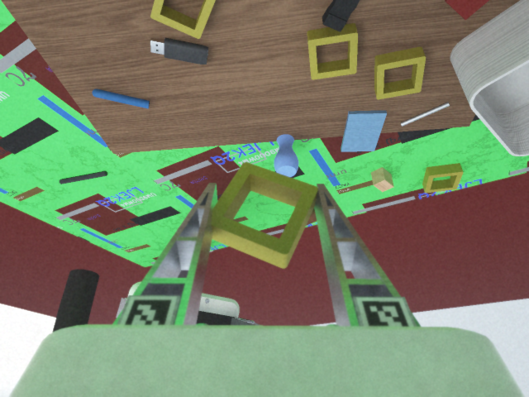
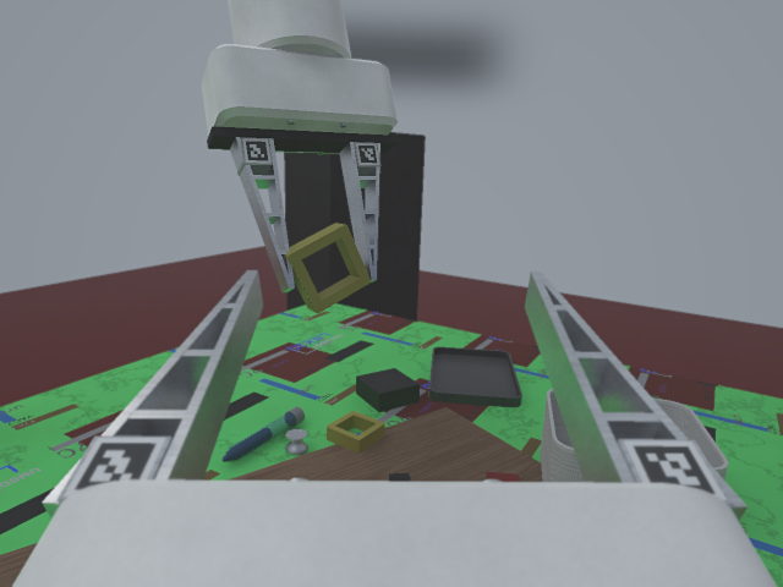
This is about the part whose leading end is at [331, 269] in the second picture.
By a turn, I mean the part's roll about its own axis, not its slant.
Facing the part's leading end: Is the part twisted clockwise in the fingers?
No
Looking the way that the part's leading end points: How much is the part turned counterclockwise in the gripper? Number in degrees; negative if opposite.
-24
